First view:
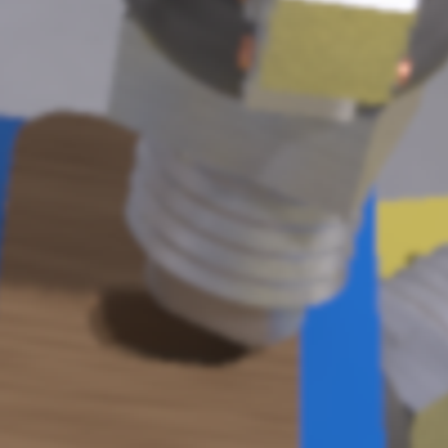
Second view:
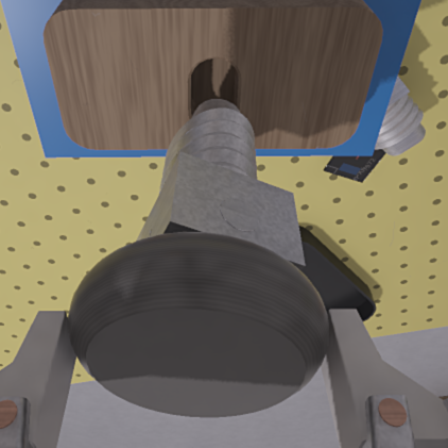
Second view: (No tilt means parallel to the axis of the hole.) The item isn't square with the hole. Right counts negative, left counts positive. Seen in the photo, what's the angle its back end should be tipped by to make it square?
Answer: -3.7°

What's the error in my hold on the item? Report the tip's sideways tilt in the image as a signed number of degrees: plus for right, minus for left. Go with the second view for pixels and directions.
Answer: 3.7°

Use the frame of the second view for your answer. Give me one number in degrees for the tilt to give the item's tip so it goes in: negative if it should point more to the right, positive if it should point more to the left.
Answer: +3.7°

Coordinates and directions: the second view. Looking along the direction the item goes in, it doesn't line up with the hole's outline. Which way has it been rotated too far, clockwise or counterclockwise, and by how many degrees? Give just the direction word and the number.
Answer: clockwise 22.8

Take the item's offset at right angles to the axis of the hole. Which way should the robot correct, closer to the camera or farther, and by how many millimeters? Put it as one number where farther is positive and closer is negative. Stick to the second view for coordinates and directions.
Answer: -8 mm

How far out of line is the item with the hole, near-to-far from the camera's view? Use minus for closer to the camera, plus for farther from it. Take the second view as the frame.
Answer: +8 mm

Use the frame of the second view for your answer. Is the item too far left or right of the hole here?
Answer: left

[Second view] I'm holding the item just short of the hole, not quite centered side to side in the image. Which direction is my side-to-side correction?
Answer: Rightward.

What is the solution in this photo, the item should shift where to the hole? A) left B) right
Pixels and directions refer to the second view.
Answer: B

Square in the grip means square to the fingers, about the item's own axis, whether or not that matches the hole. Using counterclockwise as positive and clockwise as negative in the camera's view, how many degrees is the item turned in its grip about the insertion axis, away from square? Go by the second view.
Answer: -22.8°

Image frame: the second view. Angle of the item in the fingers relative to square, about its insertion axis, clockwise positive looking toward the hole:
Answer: +22.8°

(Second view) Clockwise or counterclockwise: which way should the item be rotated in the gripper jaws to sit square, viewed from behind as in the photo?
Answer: Counterclockwise
